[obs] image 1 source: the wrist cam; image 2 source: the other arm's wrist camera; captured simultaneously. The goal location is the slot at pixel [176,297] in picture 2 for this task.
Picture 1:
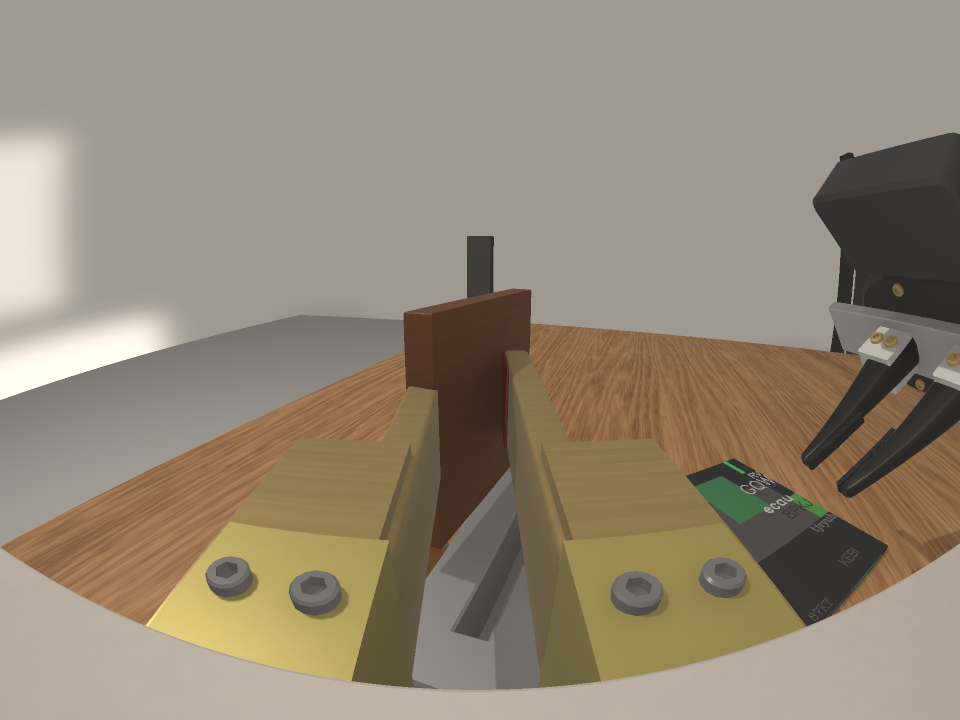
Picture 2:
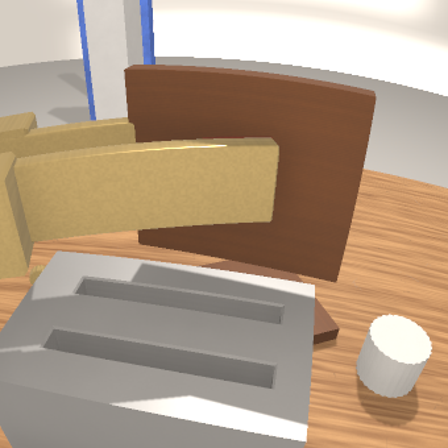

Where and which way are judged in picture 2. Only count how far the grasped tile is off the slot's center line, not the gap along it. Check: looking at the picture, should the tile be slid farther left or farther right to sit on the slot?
Farther left

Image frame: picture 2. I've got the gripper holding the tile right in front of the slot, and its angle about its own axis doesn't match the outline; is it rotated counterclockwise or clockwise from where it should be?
It's rotated 5° clockwise from where it should be.

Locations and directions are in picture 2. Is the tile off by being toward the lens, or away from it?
Away from the lens, 12.1 mm.

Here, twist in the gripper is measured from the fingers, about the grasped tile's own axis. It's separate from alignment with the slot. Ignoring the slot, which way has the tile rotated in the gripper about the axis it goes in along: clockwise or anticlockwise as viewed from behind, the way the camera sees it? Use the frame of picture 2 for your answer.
clockwise
